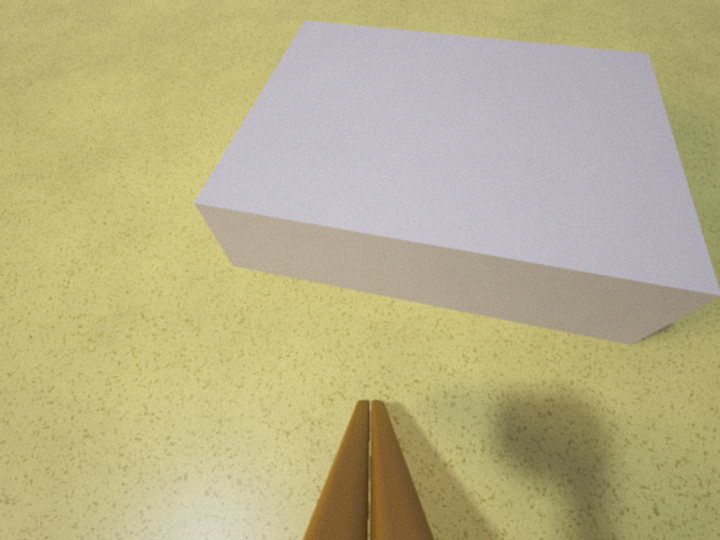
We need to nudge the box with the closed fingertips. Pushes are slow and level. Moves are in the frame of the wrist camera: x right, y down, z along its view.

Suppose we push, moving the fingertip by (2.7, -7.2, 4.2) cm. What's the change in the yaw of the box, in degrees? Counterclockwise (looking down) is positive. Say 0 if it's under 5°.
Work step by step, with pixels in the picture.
The push goes from (370, 407) to (427, 211).
In the picture, it goes mostly up.
The center of mass is at (443, 158). Projected to the push's height, it's at (441, 168).
The push's line passes through the center of mass.
Pushing up, through the center of mass, slides it with almost no turn.
Answer: 0
